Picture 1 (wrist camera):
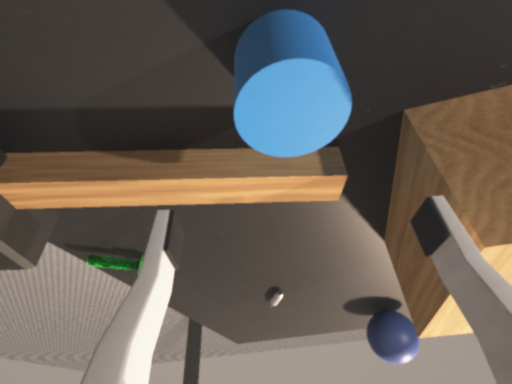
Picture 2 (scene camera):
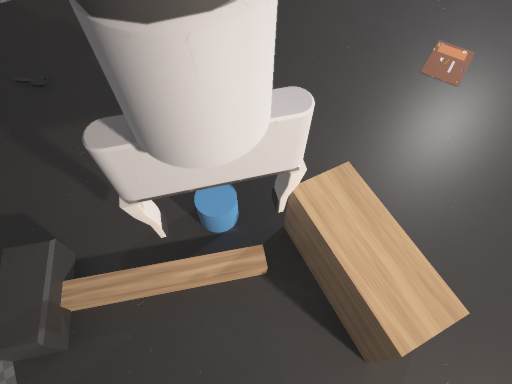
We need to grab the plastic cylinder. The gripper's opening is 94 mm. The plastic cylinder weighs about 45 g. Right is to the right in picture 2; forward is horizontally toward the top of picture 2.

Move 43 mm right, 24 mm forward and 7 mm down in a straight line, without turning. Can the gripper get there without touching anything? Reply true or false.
false
